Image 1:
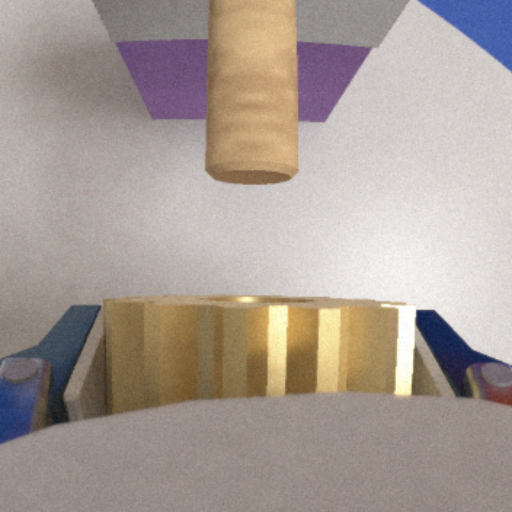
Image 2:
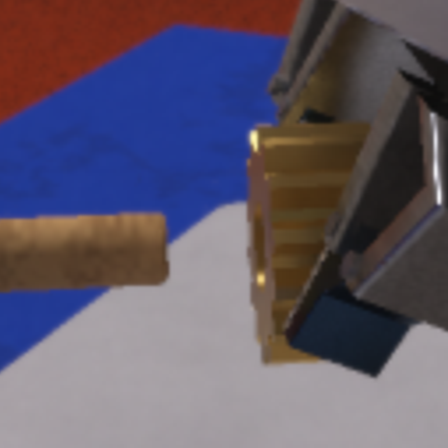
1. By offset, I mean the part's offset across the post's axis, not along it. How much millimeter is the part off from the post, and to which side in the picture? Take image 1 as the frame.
1.3 mm to the right
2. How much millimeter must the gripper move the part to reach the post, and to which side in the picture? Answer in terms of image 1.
1.3 mm to the left
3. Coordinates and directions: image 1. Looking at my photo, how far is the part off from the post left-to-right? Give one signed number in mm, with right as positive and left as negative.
+1.3 mm
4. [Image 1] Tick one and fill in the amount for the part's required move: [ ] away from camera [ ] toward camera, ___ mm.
Toward camera, 1.3 mm
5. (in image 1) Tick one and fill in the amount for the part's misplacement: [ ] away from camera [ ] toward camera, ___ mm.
Away from camera, 1.3 mm
